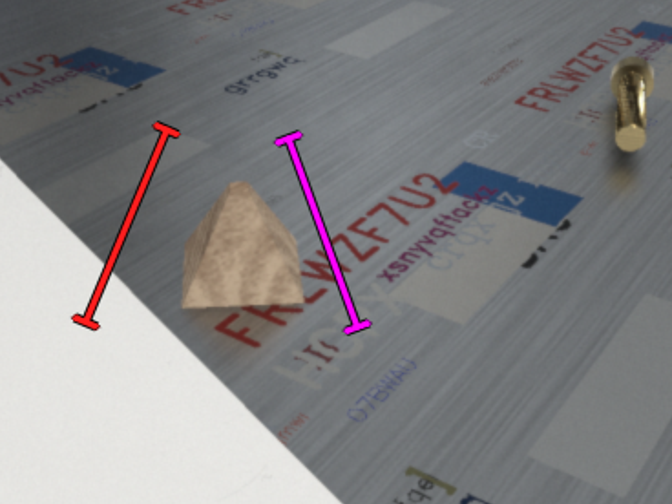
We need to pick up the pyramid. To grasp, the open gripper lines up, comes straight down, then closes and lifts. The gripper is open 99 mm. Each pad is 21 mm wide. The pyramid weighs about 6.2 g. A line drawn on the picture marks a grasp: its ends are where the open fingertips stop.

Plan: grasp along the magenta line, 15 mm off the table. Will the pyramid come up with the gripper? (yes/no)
no
